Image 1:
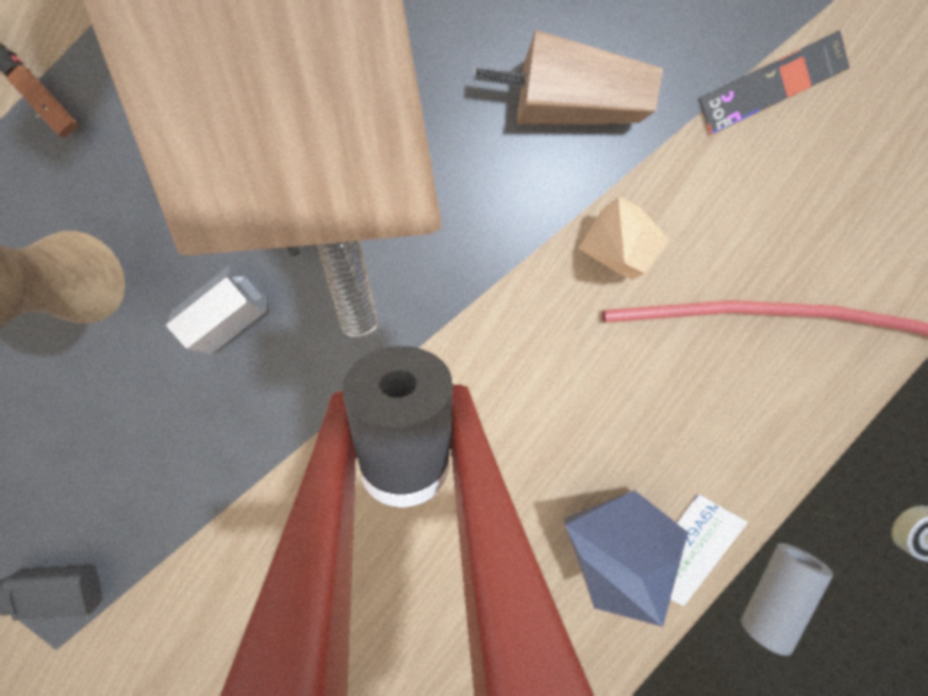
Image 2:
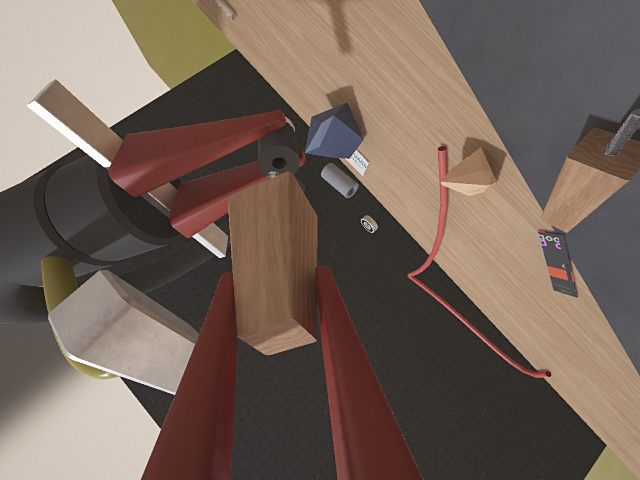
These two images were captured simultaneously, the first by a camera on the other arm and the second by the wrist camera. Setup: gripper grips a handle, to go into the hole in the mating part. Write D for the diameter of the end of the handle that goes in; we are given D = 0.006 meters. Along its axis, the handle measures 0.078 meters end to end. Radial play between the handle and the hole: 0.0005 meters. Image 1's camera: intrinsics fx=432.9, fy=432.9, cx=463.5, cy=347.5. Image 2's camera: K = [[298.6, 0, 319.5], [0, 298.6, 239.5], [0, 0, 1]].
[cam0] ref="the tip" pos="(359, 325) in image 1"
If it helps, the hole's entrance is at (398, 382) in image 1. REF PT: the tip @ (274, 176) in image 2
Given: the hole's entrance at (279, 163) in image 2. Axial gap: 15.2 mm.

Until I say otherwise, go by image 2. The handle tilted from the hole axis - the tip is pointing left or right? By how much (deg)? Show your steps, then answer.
Tip at (274, 176)
50 mm back along its center line: (276, 261)
If it were straight, that would be at (280, 267)
The difference has a component of 3.4 px left
At about 2.87 px/mm, that's 3.4 / 2.87 = 1.2 mm
Its rear end leans asin(1.2 / 50) = 1° that way, so its tip points right
So: Right, 1 deg
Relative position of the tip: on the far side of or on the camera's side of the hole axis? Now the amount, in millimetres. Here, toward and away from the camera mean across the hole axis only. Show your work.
Image 2: tip at (274, 176), hole at (279, 163)
Image 1: tip at (359, 325), hole at (398, 382)
Let g be the gap along the axis, d the offset away from image 2's camera, and s the offset to the right in image 2
s ≈ -3.0 mm
In image 2 it looks 5.5 mm out along the axis: 0.6 g + 0.8 d + 0.01 s = 5.5
In image 1 it looks 9.8 mm out along the axis: 0.68 g - 0.34 d + 0.65 s = 9.8
Solving: g = 15.1 mm, d = -4.4 mm
So: Camera's side, 4.4 mm
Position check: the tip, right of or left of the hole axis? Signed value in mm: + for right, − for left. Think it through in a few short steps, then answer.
Tip at (274, 176), hole at (279, 163)
Gap along the axis ≈ 15.2 mm
Pushed straight in, it lands at (272, 156)
Its miss has a component of 6.2 px left
Scale that way ≈ 2.03 px/mm
Offset = 6.2 / 2.03 = 3.1 mm
So: -3.1
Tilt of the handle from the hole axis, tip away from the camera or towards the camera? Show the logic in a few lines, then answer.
If it were straight, the handle would be seen about 39° from end-on
It's seen about 35° from end-on
Its rear end leans 39 - 35 = 4° towards the camera, so its tip points away from the camera
So: Away
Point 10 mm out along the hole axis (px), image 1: (395, 343)
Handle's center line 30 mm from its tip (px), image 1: (309, 126)
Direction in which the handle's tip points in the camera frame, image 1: [0.03, 0.73, 0.68]
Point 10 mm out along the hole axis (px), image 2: (280, 176)
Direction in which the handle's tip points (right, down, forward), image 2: [-0.12, -0.73, 0.67]
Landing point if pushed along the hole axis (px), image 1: (369, 387)
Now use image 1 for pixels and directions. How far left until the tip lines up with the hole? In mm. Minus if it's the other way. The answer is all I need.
-5.4
